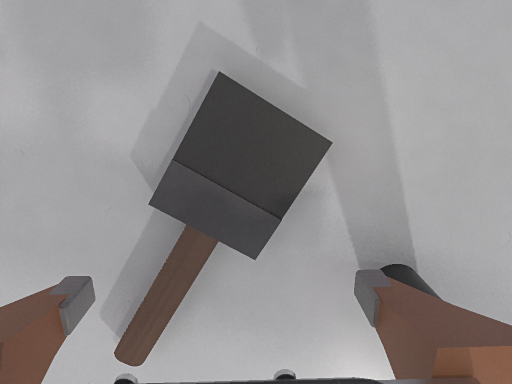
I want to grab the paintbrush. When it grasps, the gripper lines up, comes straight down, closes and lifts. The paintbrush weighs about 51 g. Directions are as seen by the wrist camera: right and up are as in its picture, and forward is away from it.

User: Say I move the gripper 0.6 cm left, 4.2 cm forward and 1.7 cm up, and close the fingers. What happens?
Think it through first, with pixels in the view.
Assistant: Open fingertips: [123, 231] and [317, 227]
Their height above the table: 0.6 cm
Way in: clear.
The fingers overlap it by 0.7 cm from their tips.
Width at the pads: 5.1 cm
Once gripped, the pads press on it about 20° from head-on.
Weight: about 51 g
Center of mass: [211, 216], 1.0 cm horizontally from the middle of where it's gripped
The pads can hold that.
Answer: It's held firmly, and lifts cleanly.
